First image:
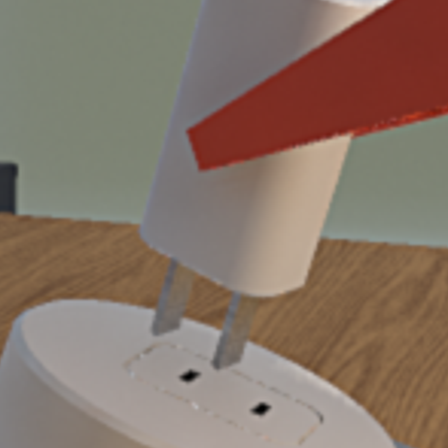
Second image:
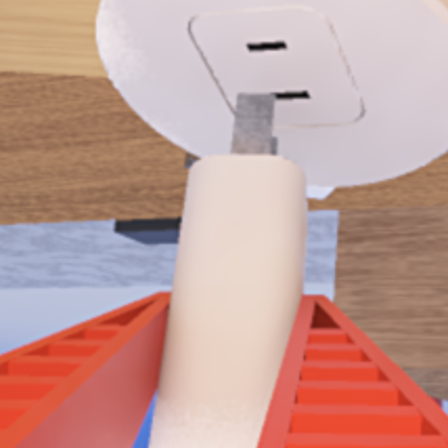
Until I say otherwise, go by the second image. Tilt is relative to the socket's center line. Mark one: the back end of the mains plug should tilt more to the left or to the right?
left
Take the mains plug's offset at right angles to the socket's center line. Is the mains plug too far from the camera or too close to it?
Too far from the camera, by 10.4 mm.
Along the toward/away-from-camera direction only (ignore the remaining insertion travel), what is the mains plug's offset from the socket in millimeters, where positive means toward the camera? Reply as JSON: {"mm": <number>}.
{"mm": -10.4}
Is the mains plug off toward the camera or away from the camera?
away from the camera
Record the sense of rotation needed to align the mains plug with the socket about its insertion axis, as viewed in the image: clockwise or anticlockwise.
anticlockwise
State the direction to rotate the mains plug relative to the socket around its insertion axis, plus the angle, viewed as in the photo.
counterclockwise, 16°
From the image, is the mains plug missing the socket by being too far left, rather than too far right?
Yes
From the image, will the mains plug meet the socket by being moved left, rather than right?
No
